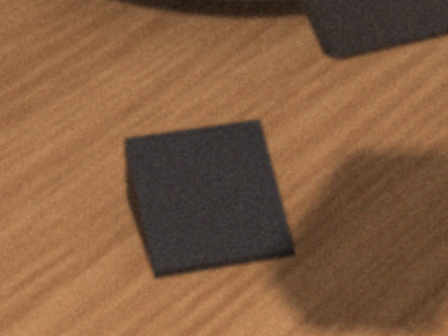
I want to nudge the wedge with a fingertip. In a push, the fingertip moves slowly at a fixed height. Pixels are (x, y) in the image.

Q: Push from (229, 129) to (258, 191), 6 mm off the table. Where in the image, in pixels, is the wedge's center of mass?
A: (204, 195)

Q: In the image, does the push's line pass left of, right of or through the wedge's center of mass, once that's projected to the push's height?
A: Right of it

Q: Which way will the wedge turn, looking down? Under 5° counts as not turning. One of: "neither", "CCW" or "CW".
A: CW
